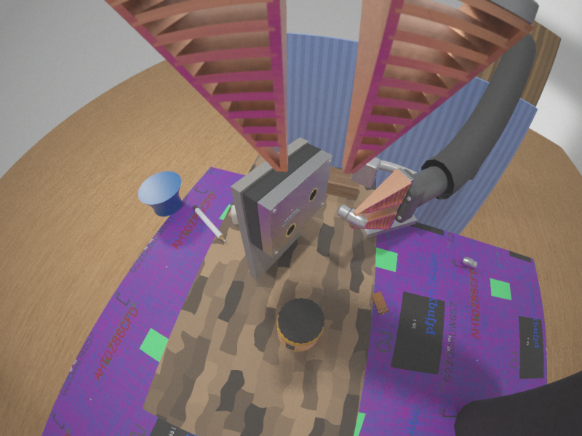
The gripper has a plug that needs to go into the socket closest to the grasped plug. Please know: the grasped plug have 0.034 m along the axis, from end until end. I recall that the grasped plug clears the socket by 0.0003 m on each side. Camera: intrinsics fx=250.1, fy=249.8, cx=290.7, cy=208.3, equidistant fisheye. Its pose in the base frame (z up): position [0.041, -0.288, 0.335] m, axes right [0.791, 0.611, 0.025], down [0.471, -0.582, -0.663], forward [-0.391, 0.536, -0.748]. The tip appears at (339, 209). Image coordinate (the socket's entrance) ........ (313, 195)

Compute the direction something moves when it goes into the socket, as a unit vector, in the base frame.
[-1.00, 0.00, 0.00]
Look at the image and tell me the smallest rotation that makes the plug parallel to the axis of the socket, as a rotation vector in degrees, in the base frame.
[0, 0, 0]
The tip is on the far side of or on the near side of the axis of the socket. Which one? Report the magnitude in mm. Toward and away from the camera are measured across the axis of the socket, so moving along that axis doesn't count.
Hard to tell from this view: somewhere between 8 mm to the near side and 7 mm to the far side. A closer look or another angle would help.
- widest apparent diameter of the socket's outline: 12 px
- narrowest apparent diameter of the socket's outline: 4 px
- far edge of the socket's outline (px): (315, 196)
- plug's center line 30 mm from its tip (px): (362, 222)
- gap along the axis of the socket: 35 mm
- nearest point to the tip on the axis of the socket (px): (339, 209)
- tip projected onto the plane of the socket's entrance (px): (313, 194)
